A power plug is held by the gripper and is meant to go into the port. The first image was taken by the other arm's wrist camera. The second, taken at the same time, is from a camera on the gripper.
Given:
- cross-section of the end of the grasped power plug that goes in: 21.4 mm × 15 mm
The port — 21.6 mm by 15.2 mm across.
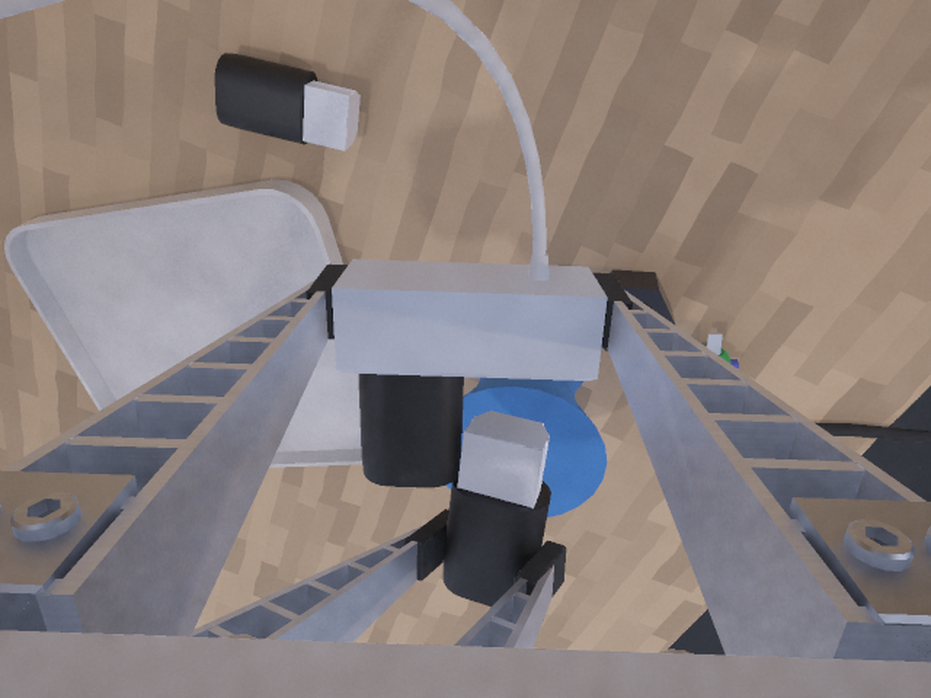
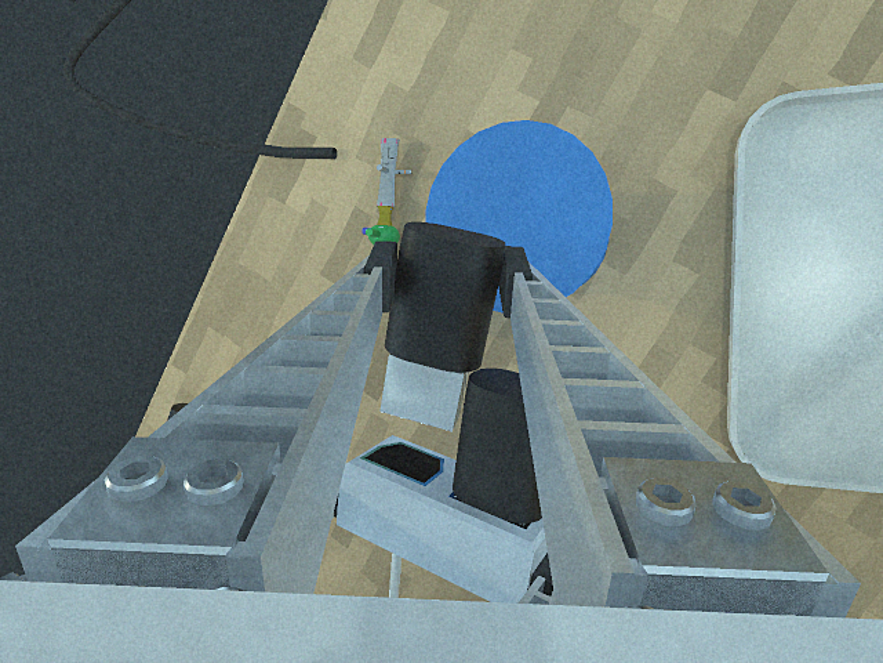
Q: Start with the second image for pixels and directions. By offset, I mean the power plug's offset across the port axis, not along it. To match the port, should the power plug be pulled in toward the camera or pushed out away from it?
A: Pushed out
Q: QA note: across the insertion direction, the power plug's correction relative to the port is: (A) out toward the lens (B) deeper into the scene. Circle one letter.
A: B
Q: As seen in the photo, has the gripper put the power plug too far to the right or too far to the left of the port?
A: It has put it too far to the right.
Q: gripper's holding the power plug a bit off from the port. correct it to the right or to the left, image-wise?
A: to the left
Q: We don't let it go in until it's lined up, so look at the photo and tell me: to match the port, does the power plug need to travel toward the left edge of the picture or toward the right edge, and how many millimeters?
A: Toward the left edge, 2.9 mm
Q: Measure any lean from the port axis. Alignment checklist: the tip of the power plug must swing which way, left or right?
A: right
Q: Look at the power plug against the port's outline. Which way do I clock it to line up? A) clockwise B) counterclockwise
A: A
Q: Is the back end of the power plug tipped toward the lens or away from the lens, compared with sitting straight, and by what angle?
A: Toward the lens, 2.6°
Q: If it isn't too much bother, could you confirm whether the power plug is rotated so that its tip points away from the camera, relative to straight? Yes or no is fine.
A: Yes
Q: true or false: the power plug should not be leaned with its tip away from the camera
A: true
